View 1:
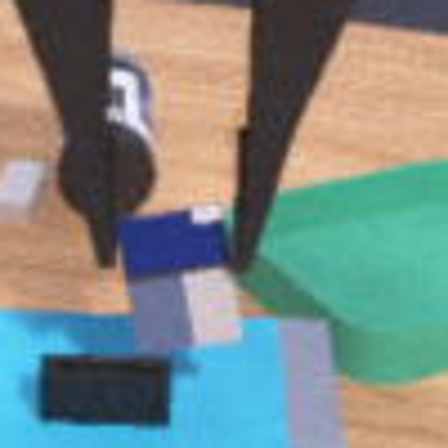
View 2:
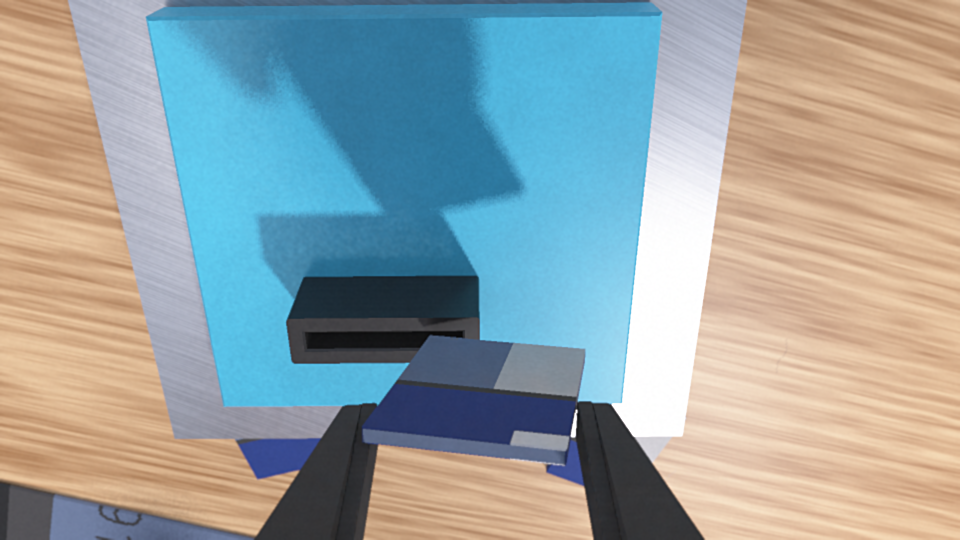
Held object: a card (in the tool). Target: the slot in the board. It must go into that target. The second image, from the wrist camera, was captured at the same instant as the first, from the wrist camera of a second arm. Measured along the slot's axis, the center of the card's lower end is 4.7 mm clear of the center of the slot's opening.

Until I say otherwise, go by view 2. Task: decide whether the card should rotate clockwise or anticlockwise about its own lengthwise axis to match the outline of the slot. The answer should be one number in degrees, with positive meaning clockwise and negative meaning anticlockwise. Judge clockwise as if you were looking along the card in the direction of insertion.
0
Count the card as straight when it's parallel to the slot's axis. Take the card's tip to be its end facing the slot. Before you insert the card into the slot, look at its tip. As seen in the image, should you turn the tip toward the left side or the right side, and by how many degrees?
The left side, 12 degrees
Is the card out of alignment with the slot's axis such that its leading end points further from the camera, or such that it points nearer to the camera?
Further
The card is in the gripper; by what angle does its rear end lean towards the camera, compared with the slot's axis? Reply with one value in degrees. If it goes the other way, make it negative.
12
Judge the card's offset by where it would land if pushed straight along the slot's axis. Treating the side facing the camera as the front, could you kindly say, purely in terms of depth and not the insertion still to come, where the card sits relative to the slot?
In front of it
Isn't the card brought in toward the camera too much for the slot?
Yes
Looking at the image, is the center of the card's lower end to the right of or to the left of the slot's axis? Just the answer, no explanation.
Right
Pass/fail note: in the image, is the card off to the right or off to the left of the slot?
Off to the right
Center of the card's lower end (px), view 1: [190, 347]
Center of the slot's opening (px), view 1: [106, 365]
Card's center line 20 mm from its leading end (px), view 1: [176, 263]
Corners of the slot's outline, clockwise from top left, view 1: [51, 359], [161, 363], [160, 371], [50, 367]
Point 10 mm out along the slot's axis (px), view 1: [106, 328]
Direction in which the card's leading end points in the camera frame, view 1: [0.18, 0.95, 0.27]
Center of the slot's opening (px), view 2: [384, 341]
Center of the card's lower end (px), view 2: [506, 348]
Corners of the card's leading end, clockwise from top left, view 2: [430, 335], [585, 348], [585, 361], [430, 347]
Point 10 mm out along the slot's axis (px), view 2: [377, 378]
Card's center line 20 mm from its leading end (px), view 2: [481, 402]
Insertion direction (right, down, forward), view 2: [0.00, -0.48, 0.88]
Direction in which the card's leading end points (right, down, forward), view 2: [0.20, -0.26, 0.94]
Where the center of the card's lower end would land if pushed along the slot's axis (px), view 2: [505, 331]
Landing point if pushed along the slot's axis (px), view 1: [190, 364]
